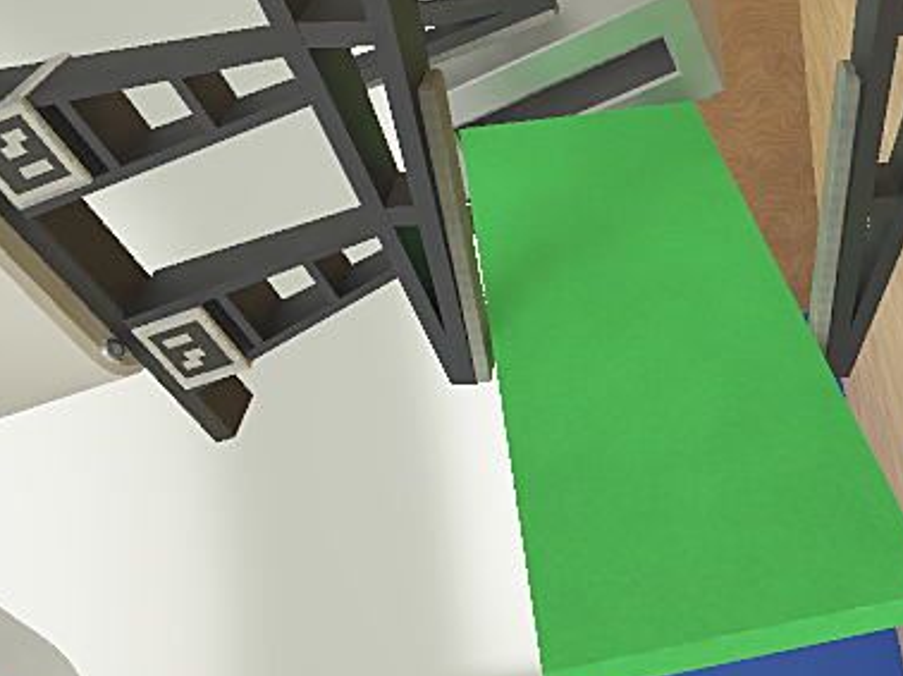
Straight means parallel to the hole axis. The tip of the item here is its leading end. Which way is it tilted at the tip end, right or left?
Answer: left

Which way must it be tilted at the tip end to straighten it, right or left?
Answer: right

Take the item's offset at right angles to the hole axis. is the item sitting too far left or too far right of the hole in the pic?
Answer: too far right

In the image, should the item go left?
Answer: Yes

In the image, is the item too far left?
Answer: No

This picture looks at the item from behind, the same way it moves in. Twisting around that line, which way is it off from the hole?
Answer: Clockwise.
